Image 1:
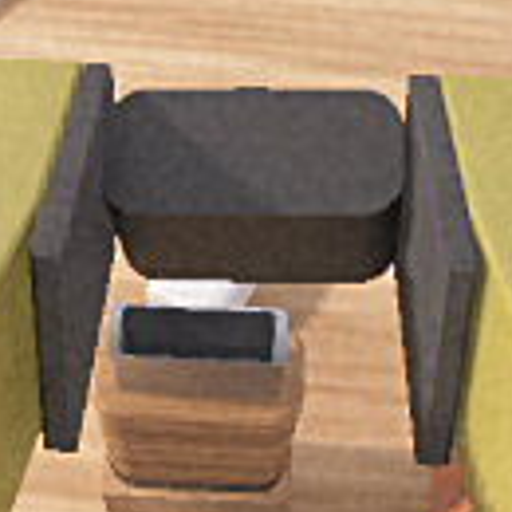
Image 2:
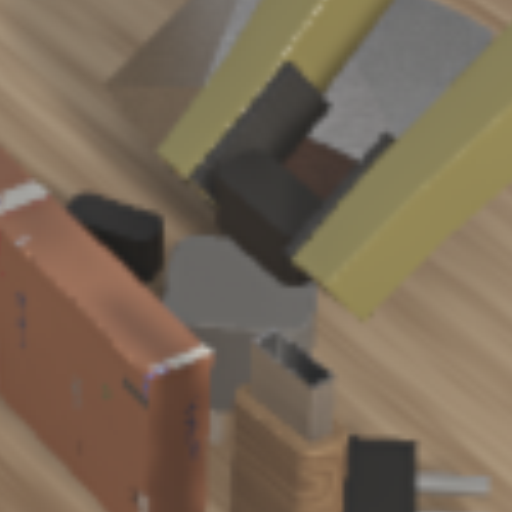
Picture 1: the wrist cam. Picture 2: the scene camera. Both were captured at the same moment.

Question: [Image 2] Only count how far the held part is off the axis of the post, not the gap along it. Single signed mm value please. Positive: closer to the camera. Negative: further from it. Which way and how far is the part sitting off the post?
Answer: -2.3
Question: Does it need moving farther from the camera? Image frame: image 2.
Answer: No.
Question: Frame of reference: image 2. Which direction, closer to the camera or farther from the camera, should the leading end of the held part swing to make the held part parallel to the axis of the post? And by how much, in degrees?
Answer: Closer, 7°
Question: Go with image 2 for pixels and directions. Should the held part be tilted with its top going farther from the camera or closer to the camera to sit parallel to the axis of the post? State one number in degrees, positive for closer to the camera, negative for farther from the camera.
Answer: -7
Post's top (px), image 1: (198, 333)
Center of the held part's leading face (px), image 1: (260, 224)
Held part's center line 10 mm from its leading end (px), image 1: (254, 168)
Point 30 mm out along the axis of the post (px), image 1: (199, 224)
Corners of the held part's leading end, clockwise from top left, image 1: (130, 166), (396, 167), (397, 285), (120, 282)
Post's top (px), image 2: (293, 358)
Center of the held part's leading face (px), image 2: (272, 244)
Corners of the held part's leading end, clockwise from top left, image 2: (208, 221), (254, 195), (337, 267), (290, 294)
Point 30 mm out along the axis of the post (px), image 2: (301, 232)
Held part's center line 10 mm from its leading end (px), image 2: (274, 205)
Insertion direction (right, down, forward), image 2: [0.02, 0.78, 0.63]
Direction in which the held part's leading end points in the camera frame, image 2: [0.02, 0.70, 0.72]
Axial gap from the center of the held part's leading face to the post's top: 25.1 mm
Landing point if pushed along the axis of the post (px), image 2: (266, 349)
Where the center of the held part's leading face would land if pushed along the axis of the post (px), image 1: (249, 315)
